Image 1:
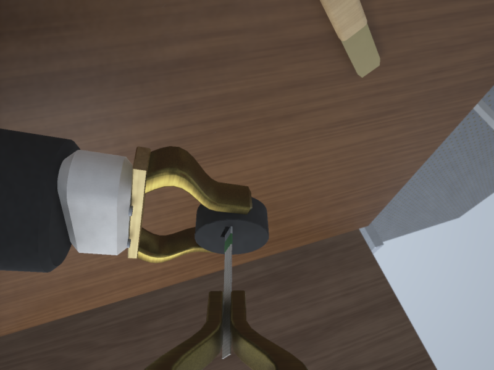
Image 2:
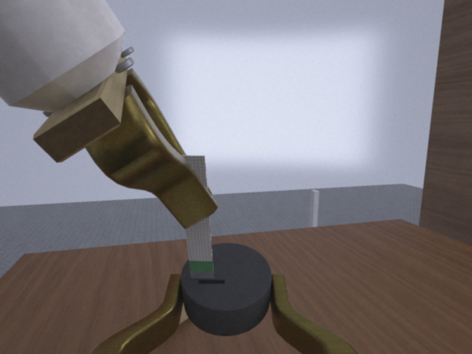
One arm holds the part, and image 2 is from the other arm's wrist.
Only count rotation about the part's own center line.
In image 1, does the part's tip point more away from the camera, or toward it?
Away
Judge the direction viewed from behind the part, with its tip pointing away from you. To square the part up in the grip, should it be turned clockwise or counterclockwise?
Counterclockwise
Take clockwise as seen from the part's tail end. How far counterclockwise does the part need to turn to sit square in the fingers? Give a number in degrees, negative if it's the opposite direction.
19
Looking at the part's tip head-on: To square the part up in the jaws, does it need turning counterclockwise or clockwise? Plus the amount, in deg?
19° clockwise
